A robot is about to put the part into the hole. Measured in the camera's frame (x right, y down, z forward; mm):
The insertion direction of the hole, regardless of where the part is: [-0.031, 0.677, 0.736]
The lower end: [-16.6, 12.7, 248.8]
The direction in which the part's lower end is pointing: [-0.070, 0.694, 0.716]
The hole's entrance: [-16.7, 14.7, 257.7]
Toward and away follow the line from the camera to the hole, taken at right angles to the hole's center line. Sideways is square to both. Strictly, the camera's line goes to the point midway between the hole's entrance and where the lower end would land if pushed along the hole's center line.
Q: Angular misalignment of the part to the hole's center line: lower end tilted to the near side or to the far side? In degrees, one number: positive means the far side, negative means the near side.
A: -1

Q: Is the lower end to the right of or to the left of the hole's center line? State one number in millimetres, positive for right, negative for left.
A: -0.5

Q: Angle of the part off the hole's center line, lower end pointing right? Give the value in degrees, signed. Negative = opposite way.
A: -2

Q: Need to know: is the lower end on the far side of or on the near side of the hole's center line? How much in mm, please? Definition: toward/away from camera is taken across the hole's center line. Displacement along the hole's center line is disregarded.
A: 4.6 mm to the near side
